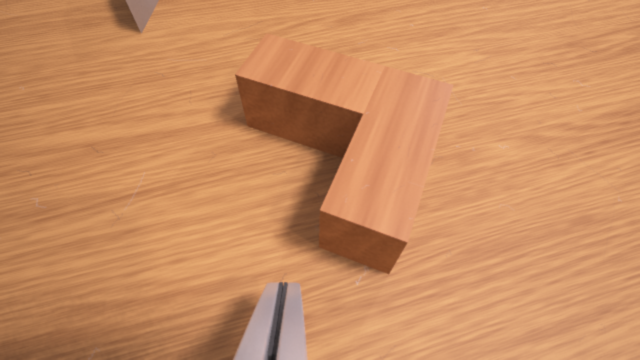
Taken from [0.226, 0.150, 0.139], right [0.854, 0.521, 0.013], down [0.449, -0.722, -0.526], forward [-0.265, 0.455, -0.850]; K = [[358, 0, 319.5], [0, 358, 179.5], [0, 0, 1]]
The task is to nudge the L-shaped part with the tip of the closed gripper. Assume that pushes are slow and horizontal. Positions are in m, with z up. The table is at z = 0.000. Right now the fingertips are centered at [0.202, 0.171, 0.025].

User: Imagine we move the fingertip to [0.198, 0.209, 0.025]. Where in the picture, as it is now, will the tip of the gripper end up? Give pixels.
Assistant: [333, 191]

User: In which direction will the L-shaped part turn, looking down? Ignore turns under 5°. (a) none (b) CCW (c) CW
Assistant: a

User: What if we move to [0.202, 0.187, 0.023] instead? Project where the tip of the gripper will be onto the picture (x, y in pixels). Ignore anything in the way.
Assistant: [311, 247]
